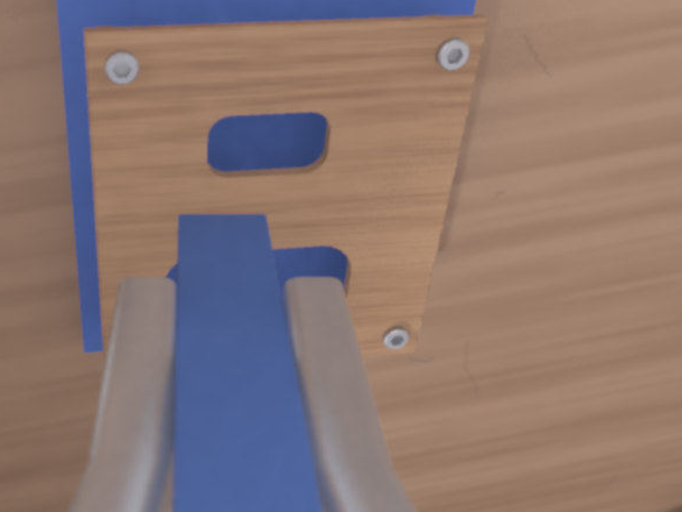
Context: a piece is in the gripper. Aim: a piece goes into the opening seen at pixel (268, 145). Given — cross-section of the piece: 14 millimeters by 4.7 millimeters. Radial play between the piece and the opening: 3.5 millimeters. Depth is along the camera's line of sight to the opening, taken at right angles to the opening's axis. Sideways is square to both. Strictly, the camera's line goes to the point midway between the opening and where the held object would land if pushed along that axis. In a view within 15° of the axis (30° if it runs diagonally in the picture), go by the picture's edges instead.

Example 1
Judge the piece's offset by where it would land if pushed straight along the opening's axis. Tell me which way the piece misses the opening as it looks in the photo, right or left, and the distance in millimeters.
Left, 12 millimeters
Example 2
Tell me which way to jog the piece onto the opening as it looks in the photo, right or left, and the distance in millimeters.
Right, 12 millimeters
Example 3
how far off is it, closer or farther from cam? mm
farther, 4 mm
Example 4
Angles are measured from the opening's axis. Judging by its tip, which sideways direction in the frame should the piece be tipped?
Left
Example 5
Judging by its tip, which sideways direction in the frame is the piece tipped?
Right
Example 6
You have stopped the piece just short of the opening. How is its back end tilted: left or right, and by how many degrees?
Left, 6°
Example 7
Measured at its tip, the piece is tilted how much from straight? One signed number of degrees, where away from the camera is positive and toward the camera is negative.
+7°
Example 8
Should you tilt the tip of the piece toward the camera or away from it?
toward
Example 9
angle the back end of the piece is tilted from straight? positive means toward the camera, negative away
+7°
